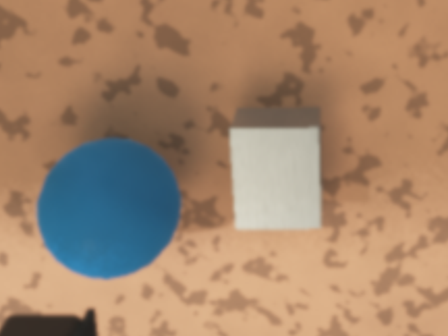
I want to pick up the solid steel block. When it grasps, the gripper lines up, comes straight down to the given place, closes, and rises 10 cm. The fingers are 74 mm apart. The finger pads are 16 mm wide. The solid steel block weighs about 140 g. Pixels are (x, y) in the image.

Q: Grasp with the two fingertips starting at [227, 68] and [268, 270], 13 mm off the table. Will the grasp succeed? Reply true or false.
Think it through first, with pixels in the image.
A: Way in: clear.
The fingers overlap it by 5 mm from their tips.
Width at the pads: 37 mm
Once gripped, the pads press on it head-on.
Weight: about 140 g
Center of mass: [278, 167], 9 mm horizontally from the middle of where it's gripped
The pads can hold that.
Answer: true
